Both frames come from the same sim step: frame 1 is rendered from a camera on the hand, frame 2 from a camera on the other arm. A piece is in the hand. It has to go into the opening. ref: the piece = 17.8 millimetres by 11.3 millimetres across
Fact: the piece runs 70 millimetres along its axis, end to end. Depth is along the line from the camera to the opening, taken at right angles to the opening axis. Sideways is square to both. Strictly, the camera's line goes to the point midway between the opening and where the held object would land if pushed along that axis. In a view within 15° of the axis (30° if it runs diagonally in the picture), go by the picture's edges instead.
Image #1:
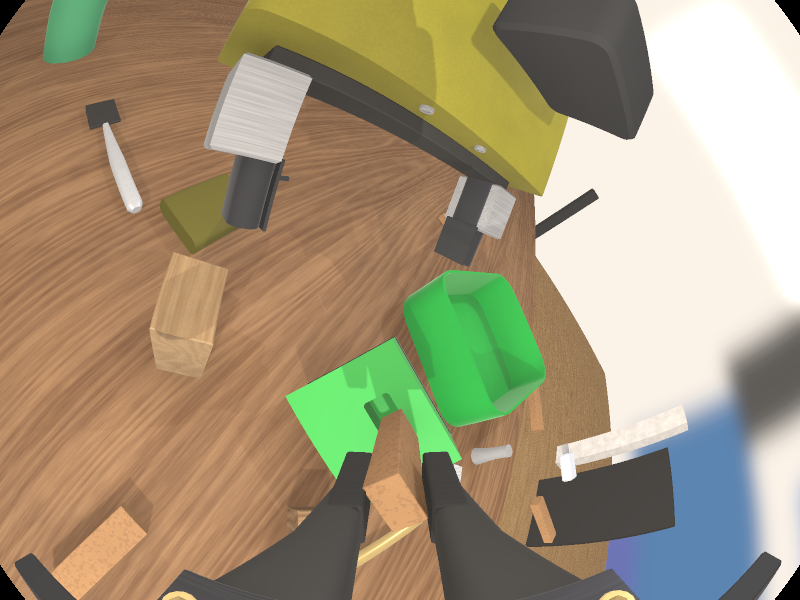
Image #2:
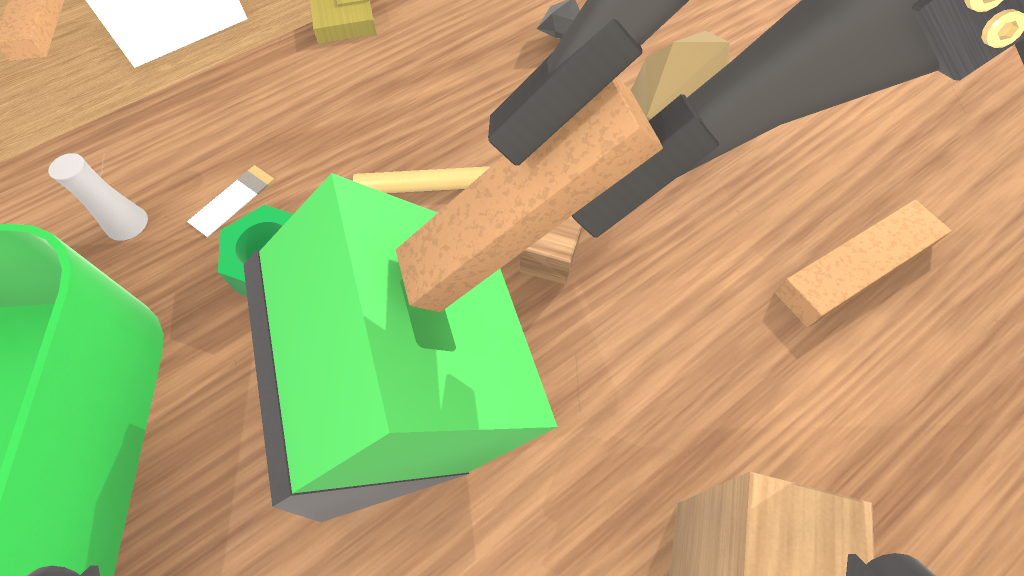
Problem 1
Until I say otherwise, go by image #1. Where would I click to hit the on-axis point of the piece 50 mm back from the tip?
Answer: [397, 473]

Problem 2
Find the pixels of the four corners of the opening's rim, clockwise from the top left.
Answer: [362, 404], [387, 391], [408, 426], [383, 439]

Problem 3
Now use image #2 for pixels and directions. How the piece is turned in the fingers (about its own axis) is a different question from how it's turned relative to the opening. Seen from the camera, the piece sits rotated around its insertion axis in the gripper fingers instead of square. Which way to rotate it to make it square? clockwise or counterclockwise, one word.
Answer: clockwise

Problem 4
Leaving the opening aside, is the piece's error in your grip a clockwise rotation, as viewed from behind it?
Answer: No

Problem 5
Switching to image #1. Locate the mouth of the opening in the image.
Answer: [385, 416]

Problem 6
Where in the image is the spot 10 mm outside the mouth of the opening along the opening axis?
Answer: [384, 421]

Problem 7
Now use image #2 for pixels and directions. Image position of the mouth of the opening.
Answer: [428, 314]

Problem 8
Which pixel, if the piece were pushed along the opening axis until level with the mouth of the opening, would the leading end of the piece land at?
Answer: [411, 286]

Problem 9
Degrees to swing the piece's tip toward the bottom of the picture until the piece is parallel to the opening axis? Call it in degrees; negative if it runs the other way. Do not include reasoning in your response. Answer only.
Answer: 0

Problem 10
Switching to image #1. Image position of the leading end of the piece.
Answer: [399, 428]

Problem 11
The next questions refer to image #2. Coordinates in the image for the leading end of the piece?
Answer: [417, 281]

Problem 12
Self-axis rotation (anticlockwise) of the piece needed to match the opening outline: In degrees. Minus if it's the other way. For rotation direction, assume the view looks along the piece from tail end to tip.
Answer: 1

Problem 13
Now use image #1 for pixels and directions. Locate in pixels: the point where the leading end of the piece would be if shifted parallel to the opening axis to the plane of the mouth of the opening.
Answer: [399, 426]

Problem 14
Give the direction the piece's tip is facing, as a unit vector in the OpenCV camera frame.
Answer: [0.02, 0.11, 0.99]

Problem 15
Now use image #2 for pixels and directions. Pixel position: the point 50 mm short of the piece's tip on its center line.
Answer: [560, 166]

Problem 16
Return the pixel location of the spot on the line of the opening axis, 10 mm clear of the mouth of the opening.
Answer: [453, 296]

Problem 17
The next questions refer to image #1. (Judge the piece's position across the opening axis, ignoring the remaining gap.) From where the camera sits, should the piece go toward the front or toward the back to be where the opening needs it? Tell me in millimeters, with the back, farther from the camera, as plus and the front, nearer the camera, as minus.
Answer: -5 mm
